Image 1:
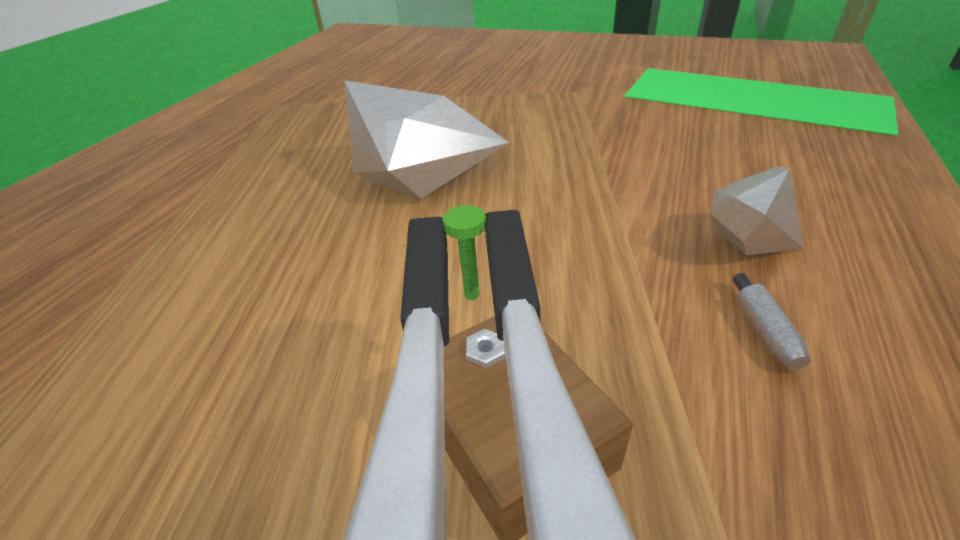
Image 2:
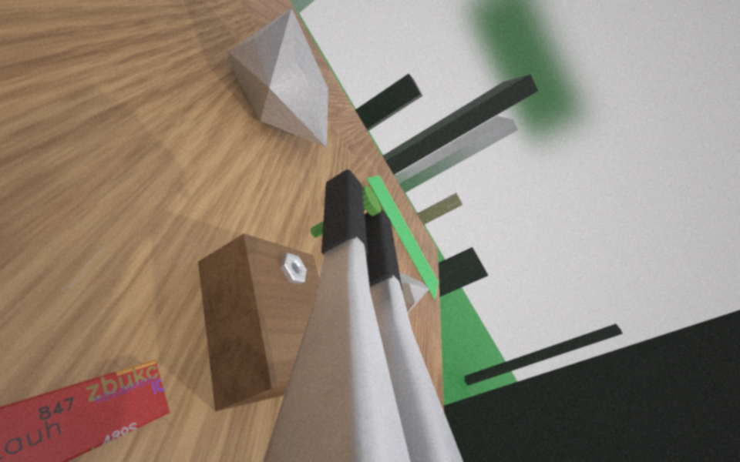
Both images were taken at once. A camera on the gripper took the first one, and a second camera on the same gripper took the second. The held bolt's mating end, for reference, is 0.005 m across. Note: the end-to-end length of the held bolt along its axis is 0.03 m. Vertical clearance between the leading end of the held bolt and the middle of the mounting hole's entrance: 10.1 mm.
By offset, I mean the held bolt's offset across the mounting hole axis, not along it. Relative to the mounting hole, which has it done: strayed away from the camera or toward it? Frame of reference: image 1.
away
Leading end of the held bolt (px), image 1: (472, 295)
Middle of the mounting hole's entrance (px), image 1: (485, 344)
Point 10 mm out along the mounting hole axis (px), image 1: (483, 322)
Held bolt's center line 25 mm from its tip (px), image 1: (465, 231)
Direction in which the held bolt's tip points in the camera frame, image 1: [0.06, 0.76, 0.65]
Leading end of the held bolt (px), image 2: (313, 233)
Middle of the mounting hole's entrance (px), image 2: (296, 267)
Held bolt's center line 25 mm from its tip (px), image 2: (362, 204)
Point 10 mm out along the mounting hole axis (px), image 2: (315, 256)
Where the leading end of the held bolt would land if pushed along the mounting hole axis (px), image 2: (294, 243)
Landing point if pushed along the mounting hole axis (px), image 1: (474, 317)
